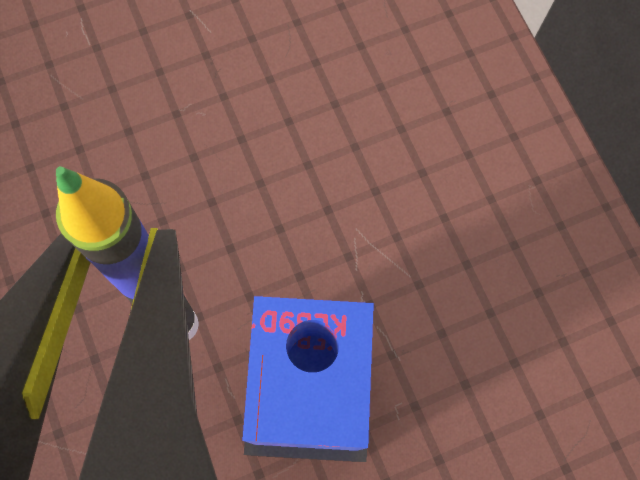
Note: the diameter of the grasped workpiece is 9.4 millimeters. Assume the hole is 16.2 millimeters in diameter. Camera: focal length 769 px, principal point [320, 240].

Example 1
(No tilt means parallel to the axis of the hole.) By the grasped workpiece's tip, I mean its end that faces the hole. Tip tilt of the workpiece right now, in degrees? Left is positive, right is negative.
+3°
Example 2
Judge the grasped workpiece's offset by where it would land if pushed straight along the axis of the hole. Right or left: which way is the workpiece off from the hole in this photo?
It's off to the left.
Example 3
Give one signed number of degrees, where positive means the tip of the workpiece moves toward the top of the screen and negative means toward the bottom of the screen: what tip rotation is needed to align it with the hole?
-2
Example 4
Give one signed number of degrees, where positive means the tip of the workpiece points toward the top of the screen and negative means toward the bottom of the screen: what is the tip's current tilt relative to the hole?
2
